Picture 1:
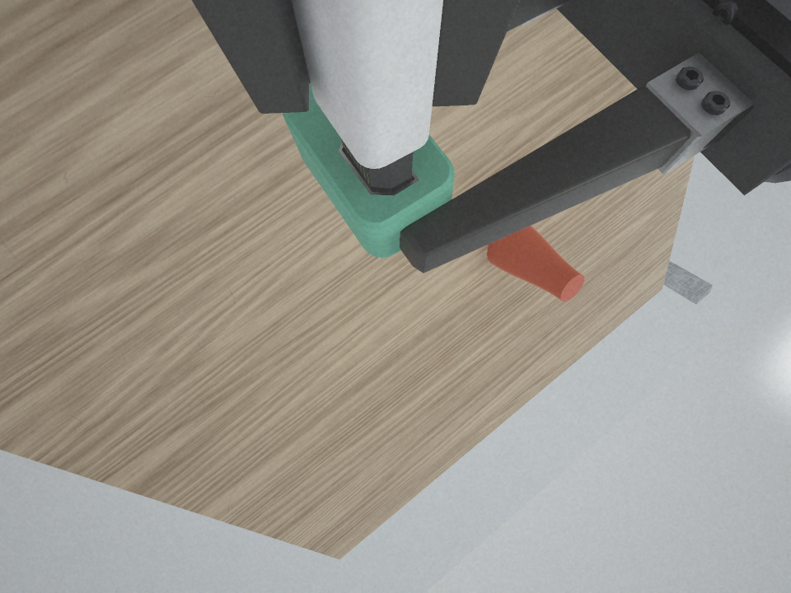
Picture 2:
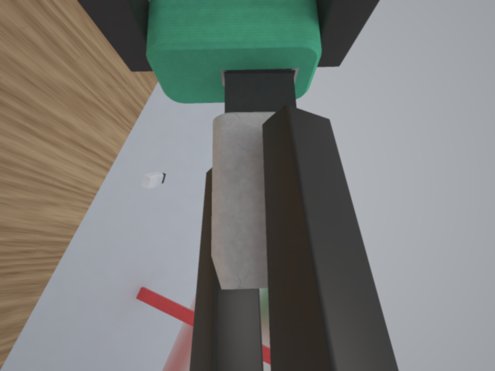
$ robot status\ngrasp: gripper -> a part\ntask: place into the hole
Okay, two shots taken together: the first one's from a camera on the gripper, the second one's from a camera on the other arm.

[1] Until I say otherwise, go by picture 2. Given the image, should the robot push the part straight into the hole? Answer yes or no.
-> No. Swing the part's rear end 4° away from the camera, pivoting on its tip. Then guide it straight in.
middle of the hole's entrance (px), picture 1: [374, 159]
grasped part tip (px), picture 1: [373, 157]
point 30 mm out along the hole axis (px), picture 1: [351, 36]
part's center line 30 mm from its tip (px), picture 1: [363, 24]
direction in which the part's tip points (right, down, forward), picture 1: [-0.01, 0.31, 0.95]
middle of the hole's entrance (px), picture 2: [259, 81]
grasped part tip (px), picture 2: [258, 83]
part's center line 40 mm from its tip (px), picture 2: [266, 250]
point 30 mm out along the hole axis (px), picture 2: [264, 202]
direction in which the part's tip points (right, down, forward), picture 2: [-0.03, -0.95, 0.31]
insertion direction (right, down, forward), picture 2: [-0.03, -0.97, 0.24]
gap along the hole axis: 0 mm
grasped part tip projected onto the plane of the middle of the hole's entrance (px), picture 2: [257, 81]
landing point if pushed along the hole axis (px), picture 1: [373, 159]
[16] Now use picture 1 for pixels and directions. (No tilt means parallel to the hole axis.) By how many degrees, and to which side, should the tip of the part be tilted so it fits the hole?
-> 4° to the right
